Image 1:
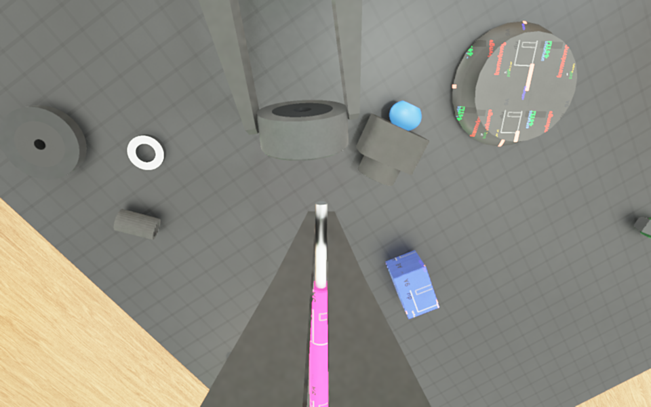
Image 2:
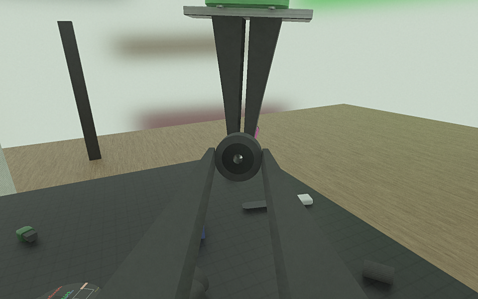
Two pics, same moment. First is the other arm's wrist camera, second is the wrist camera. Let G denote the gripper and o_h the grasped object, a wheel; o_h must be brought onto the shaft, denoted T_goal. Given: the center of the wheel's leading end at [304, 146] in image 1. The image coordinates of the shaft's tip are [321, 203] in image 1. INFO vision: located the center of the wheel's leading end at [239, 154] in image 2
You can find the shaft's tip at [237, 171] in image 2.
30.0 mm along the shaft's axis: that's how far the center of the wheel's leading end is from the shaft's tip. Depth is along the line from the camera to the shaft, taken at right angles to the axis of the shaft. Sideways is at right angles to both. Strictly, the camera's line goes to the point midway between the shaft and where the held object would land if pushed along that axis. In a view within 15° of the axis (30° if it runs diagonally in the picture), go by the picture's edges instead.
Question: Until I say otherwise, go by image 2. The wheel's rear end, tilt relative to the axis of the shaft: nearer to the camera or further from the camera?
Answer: Nearer
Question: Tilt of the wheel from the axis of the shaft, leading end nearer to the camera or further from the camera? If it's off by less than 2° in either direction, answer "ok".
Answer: Further
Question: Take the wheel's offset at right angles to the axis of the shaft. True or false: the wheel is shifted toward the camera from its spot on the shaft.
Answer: True
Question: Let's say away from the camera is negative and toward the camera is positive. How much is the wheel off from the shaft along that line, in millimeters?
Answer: +28.0 mm
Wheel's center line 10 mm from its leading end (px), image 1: [302, 117]
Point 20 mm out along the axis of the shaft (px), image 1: [321, 158]
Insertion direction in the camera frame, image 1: [-0.01, 0.94, 0.33]
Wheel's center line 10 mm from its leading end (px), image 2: [238, 157]
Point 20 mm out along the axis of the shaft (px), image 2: [233, 183]
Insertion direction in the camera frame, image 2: [0.16, -0.36, 0.92]
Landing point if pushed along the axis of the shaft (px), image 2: [246, 139]
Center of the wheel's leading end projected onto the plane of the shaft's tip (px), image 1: [305, 227]
